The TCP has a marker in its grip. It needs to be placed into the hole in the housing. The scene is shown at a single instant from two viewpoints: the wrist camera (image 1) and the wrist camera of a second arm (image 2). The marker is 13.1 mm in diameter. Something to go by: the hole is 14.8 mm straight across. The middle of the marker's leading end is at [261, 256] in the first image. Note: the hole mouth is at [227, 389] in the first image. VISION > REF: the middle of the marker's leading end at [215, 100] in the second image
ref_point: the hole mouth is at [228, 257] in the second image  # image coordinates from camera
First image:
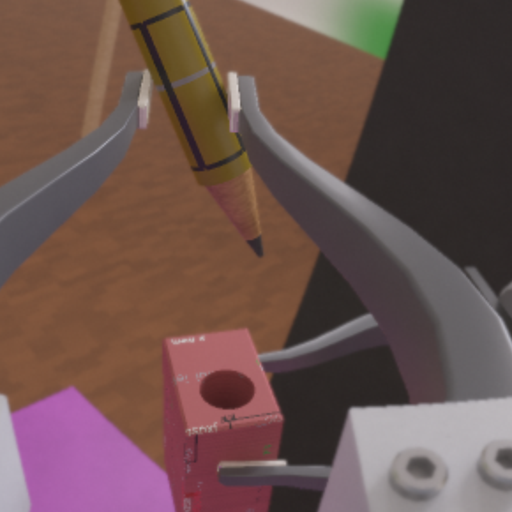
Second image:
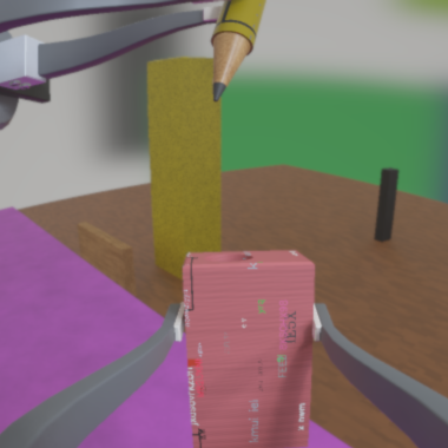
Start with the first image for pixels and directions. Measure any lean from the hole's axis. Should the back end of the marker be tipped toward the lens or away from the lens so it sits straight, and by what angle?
Toward the lens, 8°
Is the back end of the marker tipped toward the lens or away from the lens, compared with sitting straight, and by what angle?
Away from the lens, 8°
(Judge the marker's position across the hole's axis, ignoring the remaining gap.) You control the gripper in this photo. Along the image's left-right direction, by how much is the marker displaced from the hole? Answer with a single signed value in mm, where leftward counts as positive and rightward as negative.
-5.5 mm
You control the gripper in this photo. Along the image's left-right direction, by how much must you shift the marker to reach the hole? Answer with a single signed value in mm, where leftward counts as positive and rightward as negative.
+5.5 mm
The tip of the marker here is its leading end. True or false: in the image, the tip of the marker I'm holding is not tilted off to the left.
True
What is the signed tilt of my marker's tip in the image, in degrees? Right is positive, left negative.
25°
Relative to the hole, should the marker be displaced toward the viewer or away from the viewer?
Away from the viewer
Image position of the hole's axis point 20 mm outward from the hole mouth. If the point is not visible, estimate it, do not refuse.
[231, 334]
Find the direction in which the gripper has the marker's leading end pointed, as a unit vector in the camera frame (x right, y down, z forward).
[0.38, 0.90, 0.21]
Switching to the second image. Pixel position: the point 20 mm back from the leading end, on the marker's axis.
[230, 48]
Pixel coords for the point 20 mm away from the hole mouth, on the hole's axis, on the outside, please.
[227, 190]
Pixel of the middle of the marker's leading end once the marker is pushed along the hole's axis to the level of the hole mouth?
[218, 260]
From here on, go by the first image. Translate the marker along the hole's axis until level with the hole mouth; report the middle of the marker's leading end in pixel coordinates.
[247, 395]
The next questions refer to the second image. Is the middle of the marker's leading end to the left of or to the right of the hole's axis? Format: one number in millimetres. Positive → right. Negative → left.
-3.1
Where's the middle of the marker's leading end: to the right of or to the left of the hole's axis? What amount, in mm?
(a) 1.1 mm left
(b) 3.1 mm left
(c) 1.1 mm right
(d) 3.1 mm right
b
